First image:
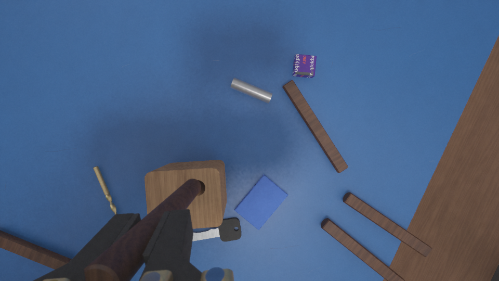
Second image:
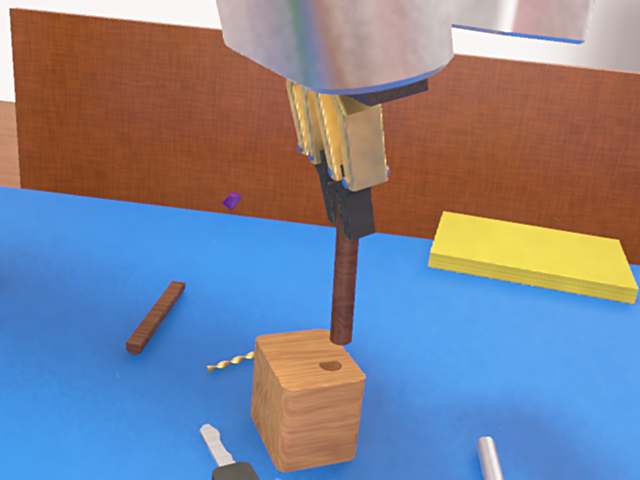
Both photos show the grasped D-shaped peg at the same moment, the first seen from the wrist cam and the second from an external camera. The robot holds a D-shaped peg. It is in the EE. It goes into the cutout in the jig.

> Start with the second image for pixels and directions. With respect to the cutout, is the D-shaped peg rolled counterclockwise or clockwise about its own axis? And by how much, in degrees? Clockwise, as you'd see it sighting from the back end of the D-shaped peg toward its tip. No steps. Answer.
0°
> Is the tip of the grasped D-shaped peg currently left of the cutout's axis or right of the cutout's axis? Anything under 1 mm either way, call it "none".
Right
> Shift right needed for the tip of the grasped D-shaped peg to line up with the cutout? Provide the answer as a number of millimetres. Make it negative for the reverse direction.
-3.7
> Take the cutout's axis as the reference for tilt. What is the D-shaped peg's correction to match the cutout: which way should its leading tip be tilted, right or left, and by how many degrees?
Left, 3 degrees
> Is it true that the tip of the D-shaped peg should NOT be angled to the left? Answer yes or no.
no
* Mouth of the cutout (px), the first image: (197,188)
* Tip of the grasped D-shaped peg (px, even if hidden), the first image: (192,186)
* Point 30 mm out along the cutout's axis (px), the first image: (186,201)
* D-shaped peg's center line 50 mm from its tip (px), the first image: (161,219)
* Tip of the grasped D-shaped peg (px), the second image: (340,340)
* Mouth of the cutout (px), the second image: (330,365)
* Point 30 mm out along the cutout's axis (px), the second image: (336,309)
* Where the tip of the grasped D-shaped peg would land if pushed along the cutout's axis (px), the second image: (338,364)
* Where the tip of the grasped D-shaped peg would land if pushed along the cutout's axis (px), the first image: (197,182)
